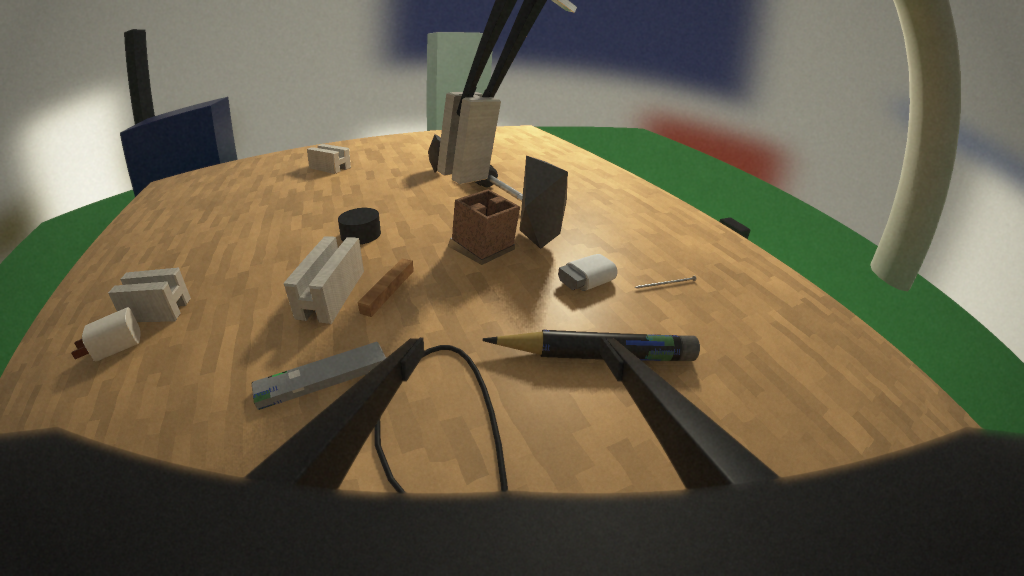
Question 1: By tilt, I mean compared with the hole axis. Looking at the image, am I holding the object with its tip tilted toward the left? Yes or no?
Yes
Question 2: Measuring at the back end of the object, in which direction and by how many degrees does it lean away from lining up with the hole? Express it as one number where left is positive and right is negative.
-2°
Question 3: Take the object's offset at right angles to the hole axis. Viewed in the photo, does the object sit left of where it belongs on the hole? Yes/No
Yes
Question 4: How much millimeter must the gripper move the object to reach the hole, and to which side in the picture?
23 mm to the right
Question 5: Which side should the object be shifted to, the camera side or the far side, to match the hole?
The camera side, 19 mm.
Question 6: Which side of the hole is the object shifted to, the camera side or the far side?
The far side, 19 mm.
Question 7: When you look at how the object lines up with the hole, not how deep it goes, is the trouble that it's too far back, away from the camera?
Yes
